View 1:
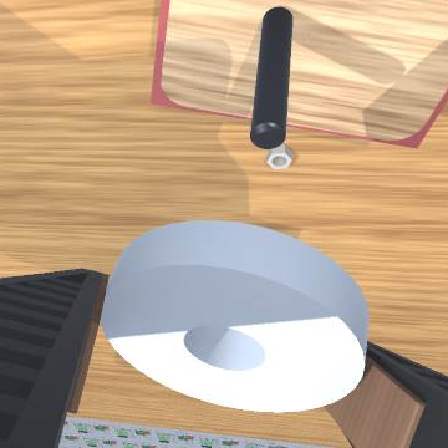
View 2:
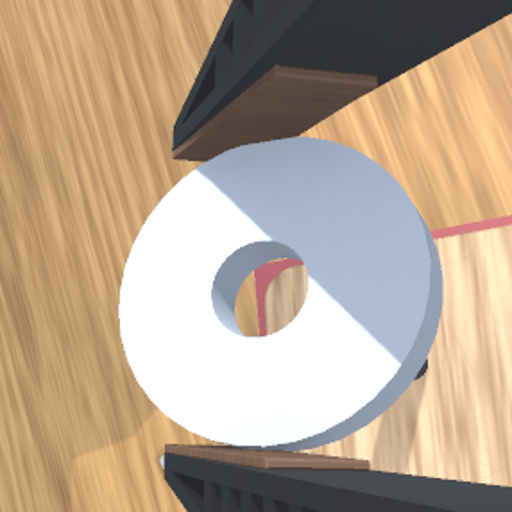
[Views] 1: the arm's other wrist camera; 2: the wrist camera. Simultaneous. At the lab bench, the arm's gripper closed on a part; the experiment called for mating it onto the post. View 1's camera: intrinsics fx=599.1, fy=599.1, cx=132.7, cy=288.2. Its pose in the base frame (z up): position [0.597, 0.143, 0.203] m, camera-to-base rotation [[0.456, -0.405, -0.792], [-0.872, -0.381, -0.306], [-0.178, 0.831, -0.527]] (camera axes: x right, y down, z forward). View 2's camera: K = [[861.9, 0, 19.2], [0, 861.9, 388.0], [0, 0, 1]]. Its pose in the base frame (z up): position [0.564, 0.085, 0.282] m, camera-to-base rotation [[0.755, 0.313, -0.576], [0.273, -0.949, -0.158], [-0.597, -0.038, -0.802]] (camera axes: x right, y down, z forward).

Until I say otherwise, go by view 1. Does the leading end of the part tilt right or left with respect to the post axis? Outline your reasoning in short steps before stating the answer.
Leading end at x=234, y=306
10 mm back along its center line: x=224, y=348
If it were straight, that would be at x=229, y=350
The difference has a component of 5.9 px left
At about 5.3 px/mm, that's 5.9 / 5.3 = 1.1 mm
Its rear end leans asin(1.1 / 10) = 6° that way, so its leading end points right
So: Right
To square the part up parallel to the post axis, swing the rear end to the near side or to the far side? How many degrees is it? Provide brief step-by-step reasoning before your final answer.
Leading end at x=234, y=306
10 mm back along its center line: x=224, y=348
If it were straight, that would be at x=229, y=350
The difference has a component of 1.1 px to the near side
At about 2.43 px/mm, that's 1.1 / 2.43 = 0.5 mm
Its rear end leans asin(0.5 / 10) = 3° that way, so its leading end points to the far side
So: 3° to the far side
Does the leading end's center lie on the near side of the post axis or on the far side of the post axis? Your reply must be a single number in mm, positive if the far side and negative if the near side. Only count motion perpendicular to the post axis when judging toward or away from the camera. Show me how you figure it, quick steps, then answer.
View 1: leading end at x=234, y=306, post at x=267, y=140
View 2: leading end at x=279, y=303, post at x=356, y=350
Let g be the gap along the axis, d the offset away from view 1's camera, and s the offset to the right in view 1
s ≈ -3.7 mm
In view 1 it looks 32.4 mm out along the axis: 0.68 g + 0.73 d + 0.01 s = 32.4
In view 2 it looks -4.3 mm across the axis (down is positive): 0.53 d + 0.85 s = -4.3
Solving: g = 50.0 mm, d = -2.2 mm
So: -2.2
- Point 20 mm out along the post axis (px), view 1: x=262, y=201
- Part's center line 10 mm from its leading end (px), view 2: x=258, y=289
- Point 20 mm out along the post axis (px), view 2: x=328, y=342
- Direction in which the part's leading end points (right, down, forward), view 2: [0.58, 0.16, 0.80]
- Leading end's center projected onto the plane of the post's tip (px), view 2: x=362, y=331
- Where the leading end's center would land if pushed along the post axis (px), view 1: x=252, y=133
